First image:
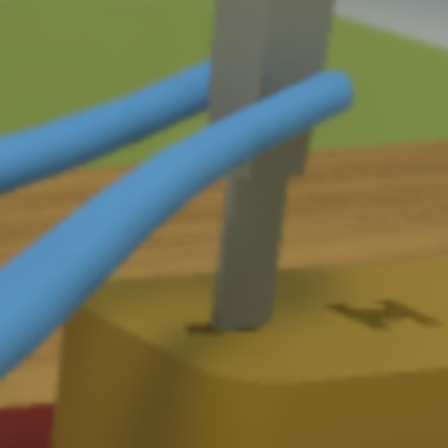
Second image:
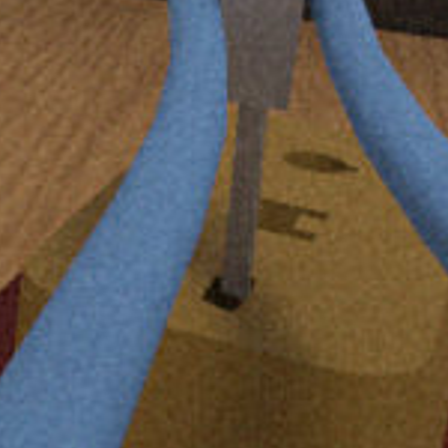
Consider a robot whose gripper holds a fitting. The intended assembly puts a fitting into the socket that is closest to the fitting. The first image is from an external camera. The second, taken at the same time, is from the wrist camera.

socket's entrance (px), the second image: (227, 290)
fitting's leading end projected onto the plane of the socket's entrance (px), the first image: (236, 327)
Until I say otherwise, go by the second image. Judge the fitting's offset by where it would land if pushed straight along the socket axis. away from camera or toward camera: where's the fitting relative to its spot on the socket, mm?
away from camera, 1.9 mm
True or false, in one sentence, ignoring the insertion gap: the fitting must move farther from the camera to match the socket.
False, it must not move farther from the camera.
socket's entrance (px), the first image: (218, 327)
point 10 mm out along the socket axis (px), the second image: (237, 184)
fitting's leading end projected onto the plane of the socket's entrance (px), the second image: (236, 283)
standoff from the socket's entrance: 0.1 mm
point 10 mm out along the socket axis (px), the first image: (228, 241)
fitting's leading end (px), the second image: (237, 282)
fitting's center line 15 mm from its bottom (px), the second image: (251, 126)
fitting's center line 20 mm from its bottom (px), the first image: (257, 154)
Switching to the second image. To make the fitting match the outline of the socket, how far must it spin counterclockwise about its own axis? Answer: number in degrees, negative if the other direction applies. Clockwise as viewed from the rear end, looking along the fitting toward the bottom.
-9
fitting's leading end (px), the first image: (236, 325)
